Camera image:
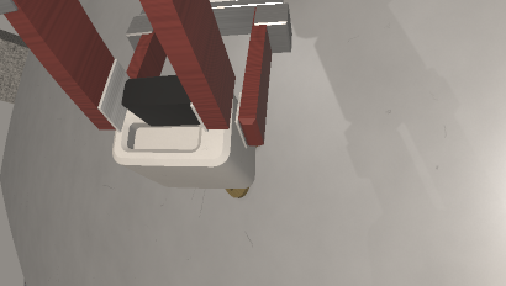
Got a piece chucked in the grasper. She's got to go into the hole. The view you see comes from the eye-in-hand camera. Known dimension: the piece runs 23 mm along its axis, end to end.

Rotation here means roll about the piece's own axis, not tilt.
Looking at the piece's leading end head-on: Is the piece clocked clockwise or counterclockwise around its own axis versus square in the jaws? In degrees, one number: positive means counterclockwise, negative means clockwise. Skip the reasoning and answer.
0

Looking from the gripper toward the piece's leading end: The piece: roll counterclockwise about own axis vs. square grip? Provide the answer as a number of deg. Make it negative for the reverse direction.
0

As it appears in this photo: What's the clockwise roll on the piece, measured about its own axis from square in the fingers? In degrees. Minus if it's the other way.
0
